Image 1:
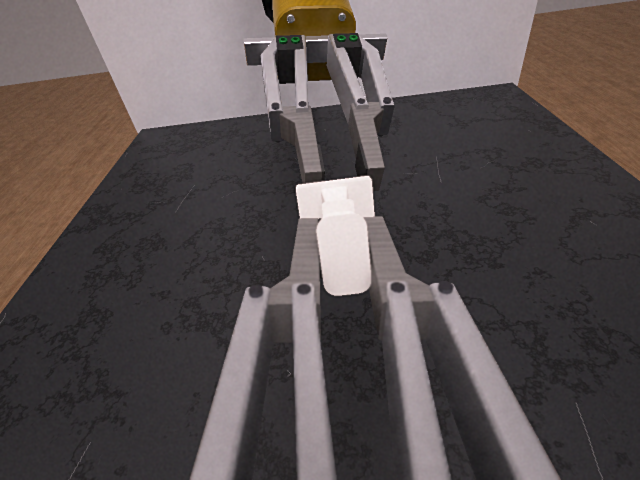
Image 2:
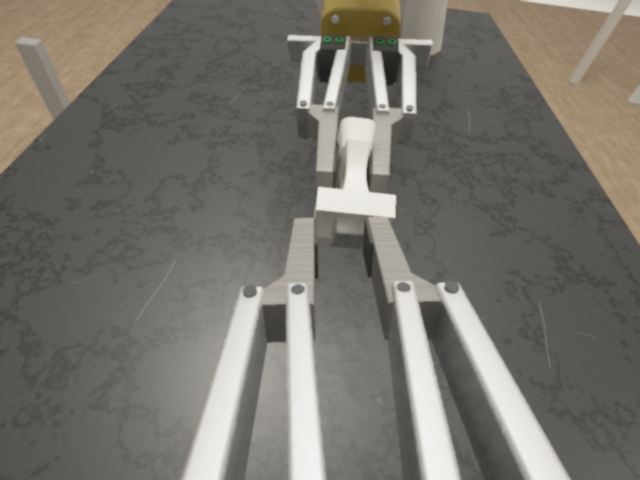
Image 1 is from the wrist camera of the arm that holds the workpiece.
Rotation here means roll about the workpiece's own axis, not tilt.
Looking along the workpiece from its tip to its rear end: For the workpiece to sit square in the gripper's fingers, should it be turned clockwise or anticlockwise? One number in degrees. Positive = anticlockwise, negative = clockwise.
+6

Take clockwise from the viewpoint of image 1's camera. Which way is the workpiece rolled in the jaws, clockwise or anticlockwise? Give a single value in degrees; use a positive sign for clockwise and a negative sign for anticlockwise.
-6

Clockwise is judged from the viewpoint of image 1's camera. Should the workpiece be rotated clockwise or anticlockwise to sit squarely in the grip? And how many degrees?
Clockwise, 6 deg

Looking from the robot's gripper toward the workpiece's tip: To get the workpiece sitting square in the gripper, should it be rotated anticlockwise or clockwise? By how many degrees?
Clockwise, 6 deg
